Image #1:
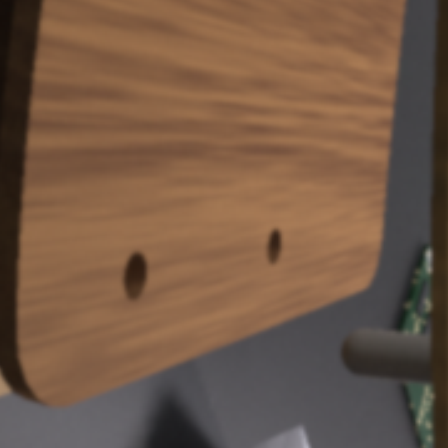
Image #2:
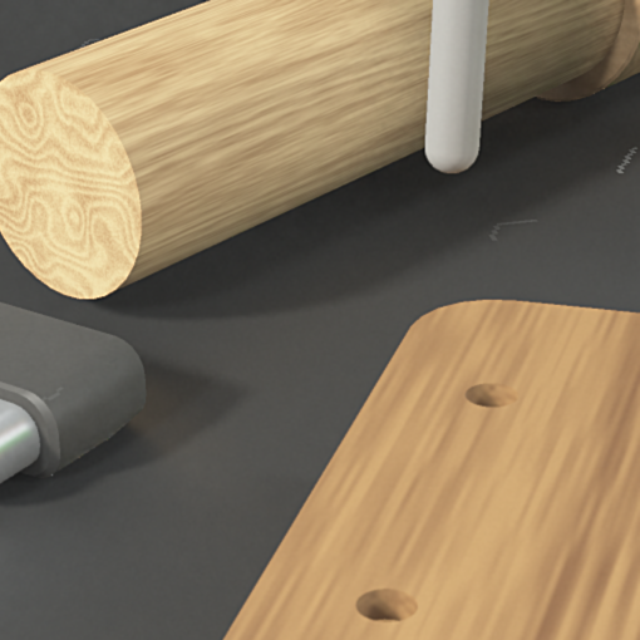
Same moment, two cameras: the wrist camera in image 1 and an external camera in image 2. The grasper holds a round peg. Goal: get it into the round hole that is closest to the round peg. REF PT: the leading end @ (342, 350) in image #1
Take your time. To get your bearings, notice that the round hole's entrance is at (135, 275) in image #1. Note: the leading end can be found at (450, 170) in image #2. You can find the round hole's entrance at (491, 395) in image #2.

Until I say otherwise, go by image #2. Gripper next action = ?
Swing the round peg's tail end 3° to the left, pivoting on its leading end. Shift the round peg 4.0 mm to the right. Then push it straight in.
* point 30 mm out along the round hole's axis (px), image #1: (412, 322)
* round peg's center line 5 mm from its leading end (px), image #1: (391, 356)
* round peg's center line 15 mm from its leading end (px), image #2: (460, 11)
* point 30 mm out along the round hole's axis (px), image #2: (497, 96)
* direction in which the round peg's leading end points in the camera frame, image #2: [0.03, 0.89, 0.46]
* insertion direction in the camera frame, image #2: [0.07, 0.89, 0.45]
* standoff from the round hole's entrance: 22.9 mm
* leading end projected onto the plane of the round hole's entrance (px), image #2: (448, 394)
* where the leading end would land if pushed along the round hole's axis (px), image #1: (138, 312)
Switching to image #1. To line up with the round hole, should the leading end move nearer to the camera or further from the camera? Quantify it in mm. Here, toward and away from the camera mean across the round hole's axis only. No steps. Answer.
nearer, 1.7 mm
